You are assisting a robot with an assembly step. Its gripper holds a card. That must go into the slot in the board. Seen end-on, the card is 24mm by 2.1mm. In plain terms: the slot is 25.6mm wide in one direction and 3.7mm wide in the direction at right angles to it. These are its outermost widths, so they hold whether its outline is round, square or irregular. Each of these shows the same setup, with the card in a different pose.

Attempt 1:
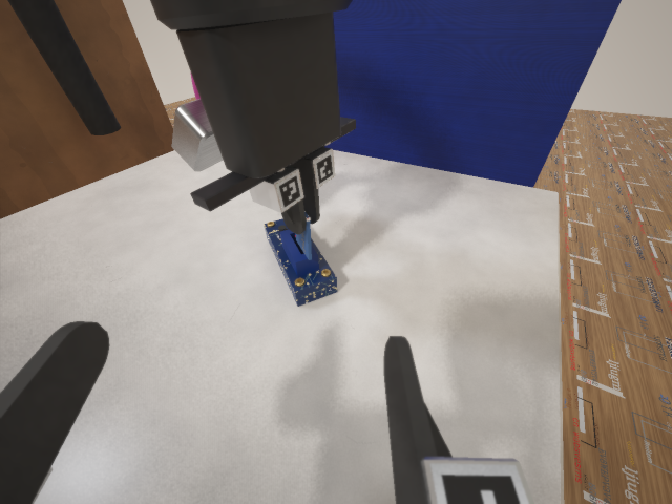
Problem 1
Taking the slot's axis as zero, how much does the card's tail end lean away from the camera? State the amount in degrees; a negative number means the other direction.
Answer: 1
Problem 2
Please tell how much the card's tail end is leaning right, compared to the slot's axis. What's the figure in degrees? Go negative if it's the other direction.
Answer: 3
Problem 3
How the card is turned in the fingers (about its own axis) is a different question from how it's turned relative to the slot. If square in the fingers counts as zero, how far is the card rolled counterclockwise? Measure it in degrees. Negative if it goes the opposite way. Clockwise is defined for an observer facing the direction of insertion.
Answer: -26
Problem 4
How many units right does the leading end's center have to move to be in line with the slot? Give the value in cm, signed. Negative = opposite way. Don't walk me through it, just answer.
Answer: -0.33

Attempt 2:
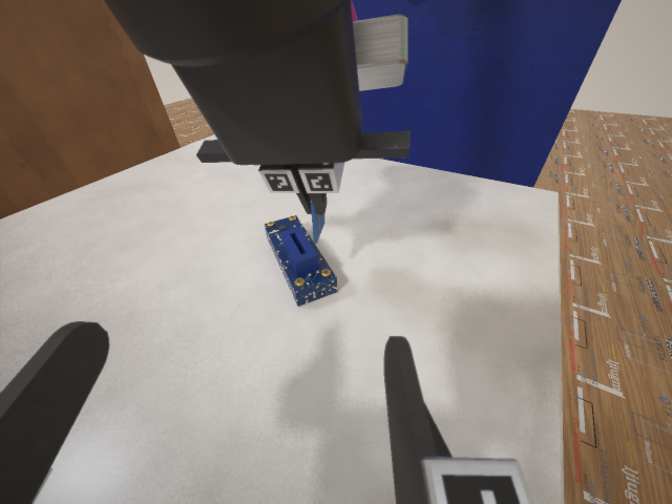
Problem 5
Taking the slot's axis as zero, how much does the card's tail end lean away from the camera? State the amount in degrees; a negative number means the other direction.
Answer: 0
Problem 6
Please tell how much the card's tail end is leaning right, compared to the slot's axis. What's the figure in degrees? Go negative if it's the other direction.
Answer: 1
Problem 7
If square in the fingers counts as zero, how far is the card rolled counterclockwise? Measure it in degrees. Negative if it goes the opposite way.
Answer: 1
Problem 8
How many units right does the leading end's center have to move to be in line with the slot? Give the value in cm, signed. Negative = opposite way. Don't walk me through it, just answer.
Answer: -1.59

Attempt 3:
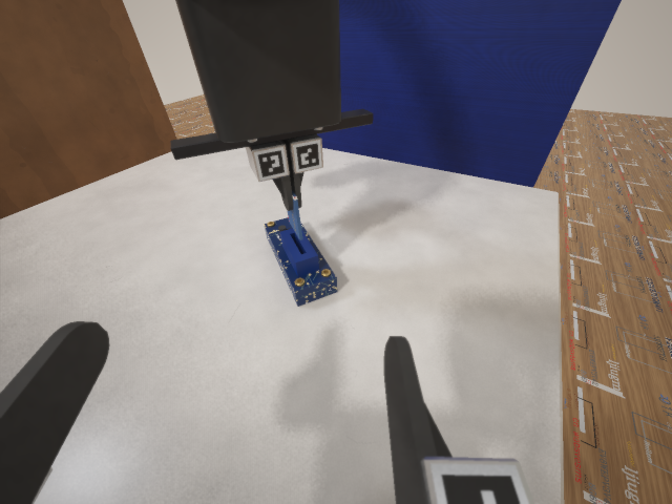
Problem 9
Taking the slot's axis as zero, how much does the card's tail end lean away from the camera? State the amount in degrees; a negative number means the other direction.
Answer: 0
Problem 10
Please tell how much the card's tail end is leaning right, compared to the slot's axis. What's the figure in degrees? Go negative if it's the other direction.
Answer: 0
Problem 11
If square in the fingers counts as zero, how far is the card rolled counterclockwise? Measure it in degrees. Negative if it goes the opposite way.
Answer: 0
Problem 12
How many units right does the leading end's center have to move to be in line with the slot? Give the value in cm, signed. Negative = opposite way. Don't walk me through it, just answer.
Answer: 0.00

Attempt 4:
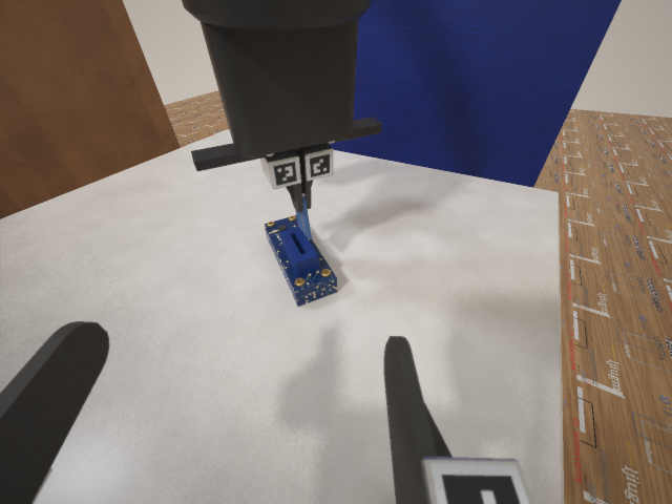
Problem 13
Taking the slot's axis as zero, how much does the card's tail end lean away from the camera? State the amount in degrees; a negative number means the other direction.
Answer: 12
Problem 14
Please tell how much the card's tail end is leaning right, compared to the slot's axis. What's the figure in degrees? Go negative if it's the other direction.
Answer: -2
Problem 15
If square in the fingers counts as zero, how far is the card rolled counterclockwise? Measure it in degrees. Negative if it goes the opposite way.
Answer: 0
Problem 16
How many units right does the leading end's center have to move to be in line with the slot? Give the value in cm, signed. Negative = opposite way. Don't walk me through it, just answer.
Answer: -0.61

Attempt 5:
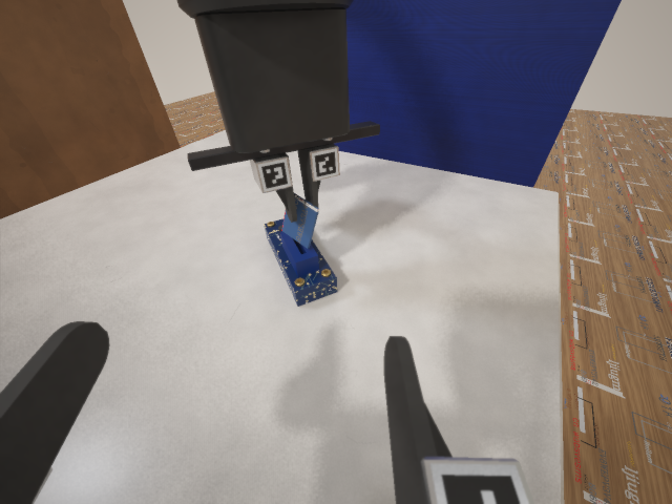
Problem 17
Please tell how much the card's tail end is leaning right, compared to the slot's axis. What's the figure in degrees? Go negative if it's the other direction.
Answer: 16
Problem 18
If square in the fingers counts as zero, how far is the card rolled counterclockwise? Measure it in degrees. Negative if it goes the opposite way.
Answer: 29
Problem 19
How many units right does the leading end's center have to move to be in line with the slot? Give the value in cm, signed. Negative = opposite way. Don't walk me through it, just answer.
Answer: 0.13

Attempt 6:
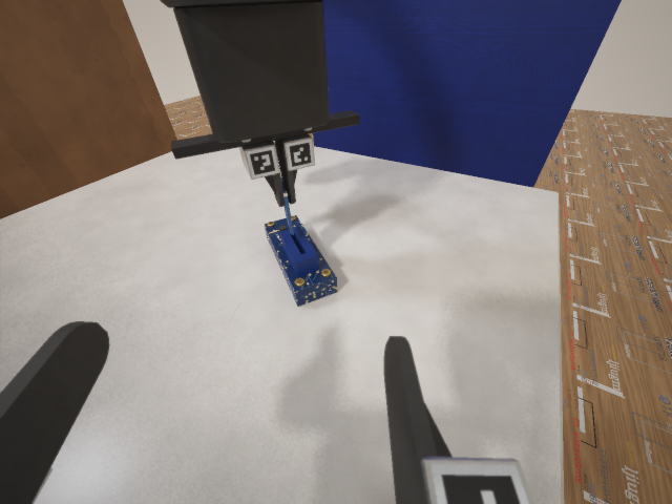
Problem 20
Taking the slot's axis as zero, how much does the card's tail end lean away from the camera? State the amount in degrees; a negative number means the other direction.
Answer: 0
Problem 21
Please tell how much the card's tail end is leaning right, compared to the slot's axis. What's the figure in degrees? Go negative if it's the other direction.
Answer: 0
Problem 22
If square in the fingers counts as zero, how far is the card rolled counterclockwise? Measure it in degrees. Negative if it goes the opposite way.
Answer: -8
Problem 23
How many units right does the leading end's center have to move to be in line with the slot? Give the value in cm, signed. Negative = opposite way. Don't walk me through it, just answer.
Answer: 0.35

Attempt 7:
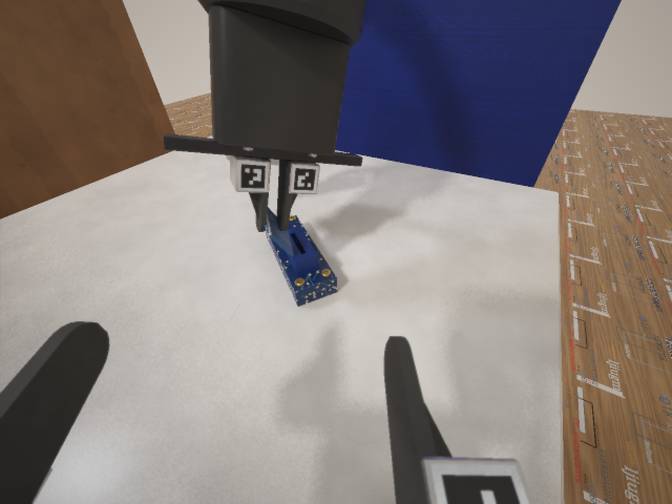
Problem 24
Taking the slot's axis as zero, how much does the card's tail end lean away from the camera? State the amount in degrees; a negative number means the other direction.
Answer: -19
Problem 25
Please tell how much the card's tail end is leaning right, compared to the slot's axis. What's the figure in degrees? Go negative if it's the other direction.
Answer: -21
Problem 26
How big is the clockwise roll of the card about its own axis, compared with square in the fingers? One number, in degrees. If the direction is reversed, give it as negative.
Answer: 2
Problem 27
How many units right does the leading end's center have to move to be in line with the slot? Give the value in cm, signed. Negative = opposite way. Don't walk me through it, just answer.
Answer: 0.56

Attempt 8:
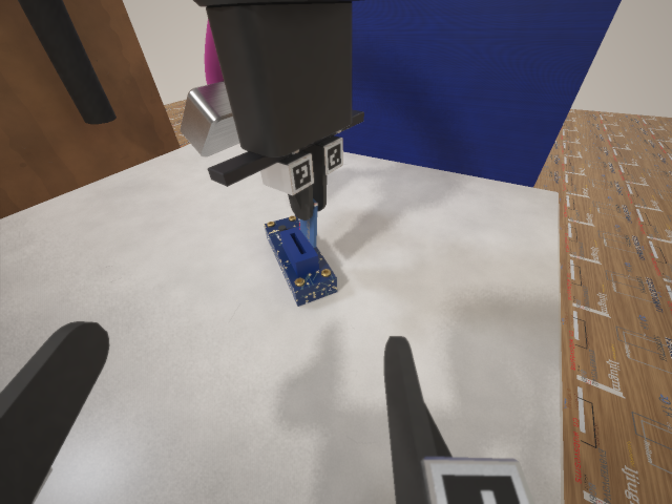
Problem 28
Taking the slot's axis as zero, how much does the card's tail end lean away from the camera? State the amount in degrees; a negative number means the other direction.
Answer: 3
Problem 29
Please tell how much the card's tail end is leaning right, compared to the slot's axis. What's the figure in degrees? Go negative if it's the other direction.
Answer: 6
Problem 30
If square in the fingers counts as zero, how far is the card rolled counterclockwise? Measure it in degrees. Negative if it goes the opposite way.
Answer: -26
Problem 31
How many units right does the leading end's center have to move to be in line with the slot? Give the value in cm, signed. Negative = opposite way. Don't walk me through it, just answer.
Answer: -0.74
